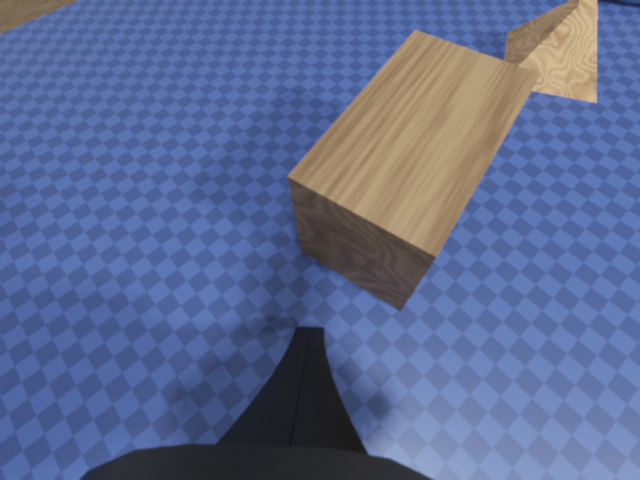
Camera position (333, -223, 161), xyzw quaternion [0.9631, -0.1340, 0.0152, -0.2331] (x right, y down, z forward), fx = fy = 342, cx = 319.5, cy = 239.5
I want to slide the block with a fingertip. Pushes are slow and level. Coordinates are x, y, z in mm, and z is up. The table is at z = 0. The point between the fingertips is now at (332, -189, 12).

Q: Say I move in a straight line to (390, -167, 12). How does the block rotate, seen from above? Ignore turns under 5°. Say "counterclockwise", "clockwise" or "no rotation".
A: counterclockwise

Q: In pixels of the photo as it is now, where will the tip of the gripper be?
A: (414, 251)
